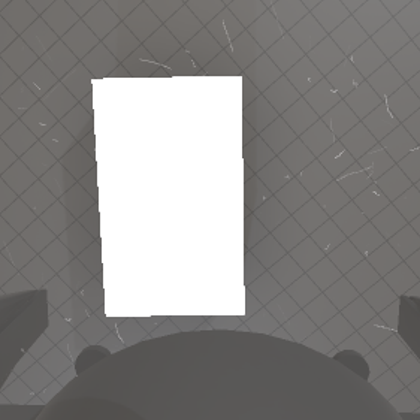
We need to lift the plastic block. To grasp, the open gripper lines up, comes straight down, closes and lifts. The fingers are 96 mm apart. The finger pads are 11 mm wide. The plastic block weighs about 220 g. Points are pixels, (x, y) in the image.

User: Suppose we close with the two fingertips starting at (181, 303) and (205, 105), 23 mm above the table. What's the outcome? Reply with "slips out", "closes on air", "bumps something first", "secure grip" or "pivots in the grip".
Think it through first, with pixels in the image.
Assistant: Way in: a finger hits the plastic block at (215, 102).
Answer: bumps something first
